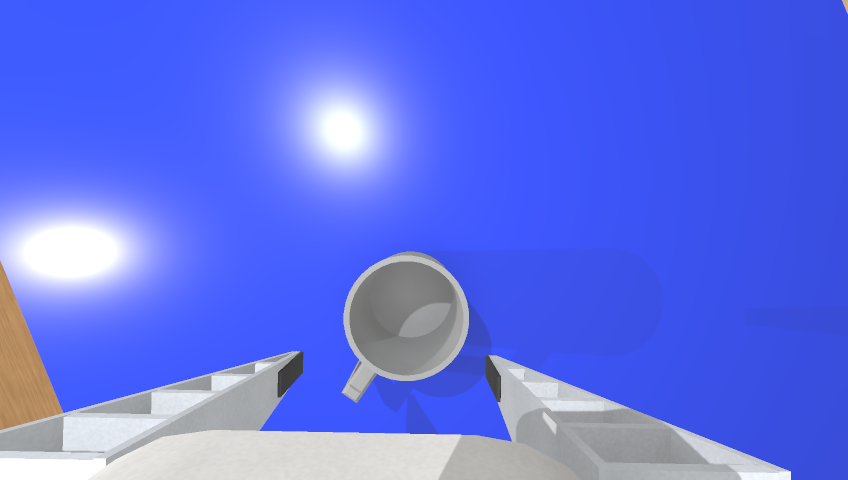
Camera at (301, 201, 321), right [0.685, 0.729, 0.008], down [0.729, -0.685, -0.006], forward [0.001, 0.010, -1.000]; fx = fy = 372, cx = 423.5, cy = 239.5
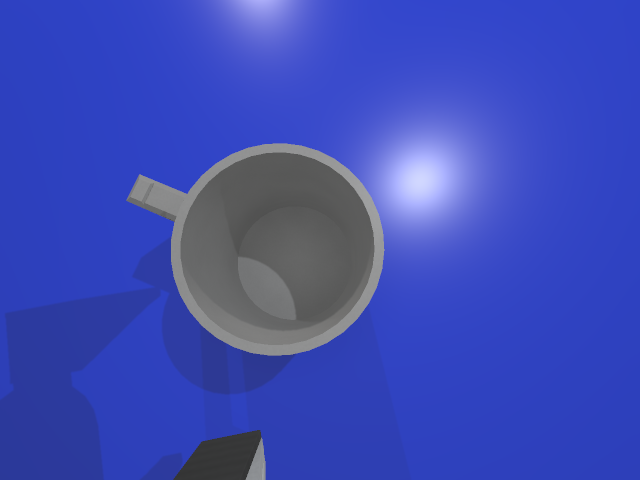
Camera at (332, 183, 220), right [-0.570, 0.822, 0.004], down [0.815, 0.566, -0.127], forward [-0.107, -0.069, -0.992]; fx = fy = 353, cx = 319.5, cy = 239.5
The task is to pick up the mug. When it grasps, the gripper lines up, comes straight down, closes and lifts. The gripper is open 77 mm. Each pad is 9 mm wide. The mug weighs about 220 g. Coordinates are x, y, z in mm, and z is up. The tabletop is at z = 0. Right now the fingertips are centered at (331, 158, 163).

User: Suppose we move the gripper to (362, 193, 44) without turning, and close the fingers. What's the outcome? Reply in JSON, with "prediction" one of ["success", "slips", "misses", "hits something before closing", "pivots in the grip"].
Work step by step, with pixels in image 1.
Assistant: Open fingertips: (416, 308) and (520, 311)
Their height above the table: 44 mm
Way in: clear.
The fingers overlap it by 50 mm from their tips.
Width at the pads: 4 mm
Once gripped, the pads press on it about 5° from head-on.
Weight: about 220 g
Center of mass: (404, 310), 40 mm horizontally from the middle of where it's gripped
The pads can hold that.
Answer: {"prediction": "success"}

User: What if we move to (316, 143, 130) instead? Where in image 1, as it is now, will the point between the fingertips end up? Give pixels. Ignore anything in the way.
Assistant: (357, 342)

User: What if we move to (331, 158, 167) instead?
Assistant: (393, 367)

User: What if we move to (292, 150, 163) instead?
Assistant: (318, 309)

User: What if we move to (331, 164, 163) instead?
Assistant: (405, 354)

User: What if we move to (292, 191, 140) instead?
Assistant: (392, 243)

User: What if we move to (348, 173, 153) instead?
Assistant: (447, 361)

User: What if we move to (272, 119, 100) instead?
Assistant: (285, 302)

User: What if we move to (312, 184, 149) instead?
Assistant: (410, 286)
